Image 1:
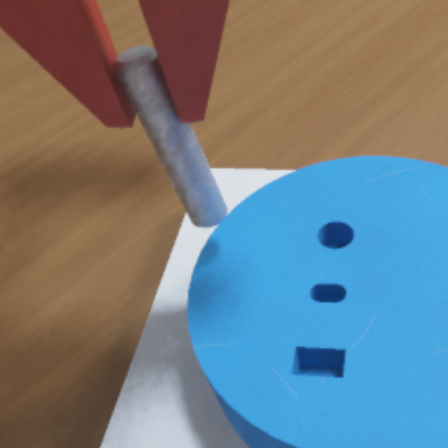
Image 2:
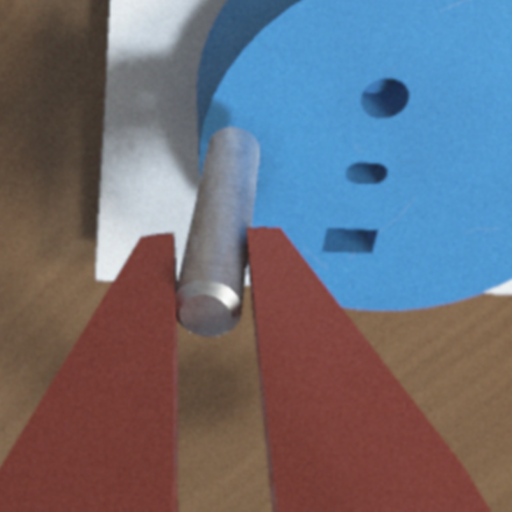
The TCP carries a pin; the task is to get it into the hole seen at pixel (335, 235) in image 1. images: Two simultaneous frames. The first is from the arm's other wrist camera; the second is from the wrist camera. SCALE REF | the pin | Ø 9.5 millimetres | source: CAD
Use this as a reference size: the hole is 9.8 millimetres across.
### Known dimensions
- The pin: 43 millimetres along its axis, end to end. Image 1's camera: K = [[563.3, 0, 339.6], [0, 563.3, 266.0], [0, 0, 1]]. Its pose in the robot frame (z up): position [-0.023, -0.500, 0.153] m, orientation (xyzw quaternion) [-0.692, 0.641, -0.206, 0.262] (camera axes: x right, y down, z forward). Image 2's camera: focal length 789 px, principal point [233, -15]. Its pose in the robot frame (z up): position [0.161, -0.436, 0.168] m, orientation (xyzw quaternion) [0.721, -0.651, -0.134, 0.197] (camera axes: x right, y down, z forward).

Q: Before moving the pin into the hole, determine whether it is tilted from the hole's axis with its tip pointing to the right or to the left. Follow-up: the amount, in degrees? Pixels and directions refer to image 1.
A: 7° right
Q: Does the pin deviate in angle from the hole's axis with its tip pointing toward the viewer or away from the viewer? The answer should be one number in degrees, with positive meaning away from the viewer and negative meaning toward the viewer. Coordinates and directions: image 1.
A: -9
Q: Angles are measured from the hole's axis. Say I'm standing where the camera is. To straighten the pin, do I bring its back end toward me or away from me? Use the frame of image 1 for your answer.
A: Toward
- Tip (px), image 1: [211, 218]
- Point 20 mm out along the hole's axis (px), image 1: [330, 178]
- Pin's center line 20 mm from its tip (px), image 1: [179, 150]
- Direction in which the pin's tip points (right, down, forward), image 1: [0.21, 0.71, 0.68]
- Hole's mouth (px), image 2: [385, 98]
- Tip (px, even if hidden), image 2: [234, 146]
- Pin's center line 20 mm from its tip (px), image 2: [223, 212]
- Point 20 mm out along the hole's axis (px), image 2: [411, 165]
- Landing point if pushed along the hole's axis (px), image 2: [230, 112]
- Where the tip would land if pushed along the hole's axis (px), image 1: [220, 246]
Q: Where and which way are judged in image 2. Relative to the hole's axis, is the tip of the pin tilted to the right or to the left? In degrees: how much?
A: 7° right
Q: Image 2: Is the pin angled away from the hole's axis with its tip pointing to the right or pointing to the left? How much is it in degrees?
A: 7° right
